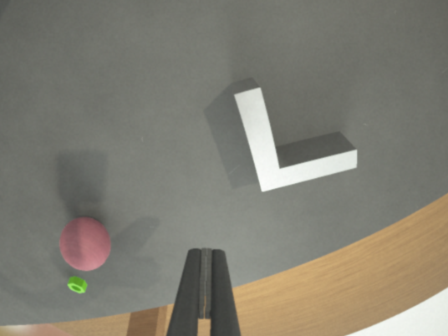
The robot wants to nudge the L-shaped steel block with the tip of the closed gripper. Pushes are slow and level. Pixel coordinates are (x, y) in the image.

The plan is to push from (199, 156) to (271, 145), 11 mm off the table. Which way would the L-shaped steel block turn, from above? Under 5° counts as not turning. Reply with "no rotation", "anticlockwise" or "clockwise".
no rotation
